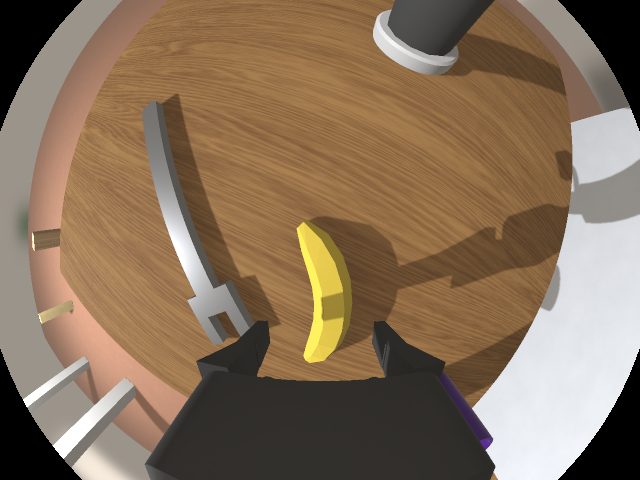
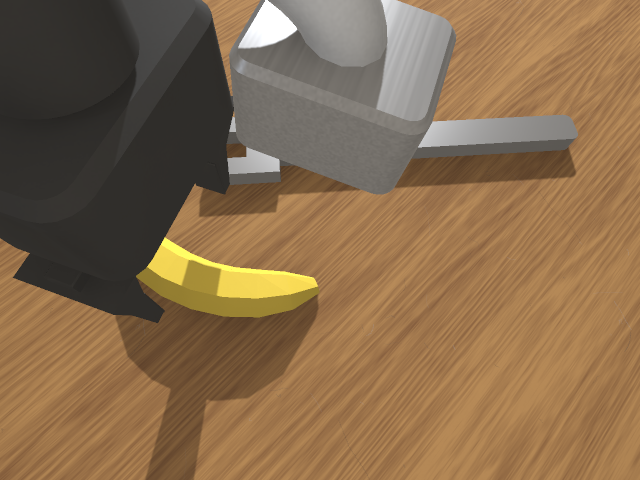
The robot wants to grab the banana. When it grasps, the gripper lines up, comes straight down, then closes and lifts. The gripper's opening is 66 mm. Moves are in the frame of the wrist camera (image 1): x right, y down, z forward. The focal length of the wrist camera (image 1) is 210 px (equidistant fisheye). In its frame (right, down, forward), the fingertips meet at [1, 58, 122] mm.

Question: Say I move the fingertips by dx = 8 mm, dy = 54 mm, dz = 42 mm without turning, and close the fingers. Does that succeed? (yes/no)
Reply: no

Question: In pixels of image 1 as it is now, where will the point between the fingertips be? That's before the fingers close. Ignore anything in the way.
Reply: [329, 366]

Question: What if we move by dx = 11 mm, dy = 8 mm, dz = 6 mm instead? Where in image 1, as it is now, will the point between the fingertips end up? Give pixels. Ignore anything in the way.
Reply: [337, 339]

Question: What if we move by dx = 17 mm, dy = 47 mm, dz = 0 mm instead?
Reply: [345, 388]

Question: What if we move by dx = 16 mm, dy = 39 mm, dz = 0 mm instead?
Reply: [343, 380]

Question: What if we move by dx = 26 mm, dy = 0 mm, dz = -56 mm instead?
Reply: [386, 387]
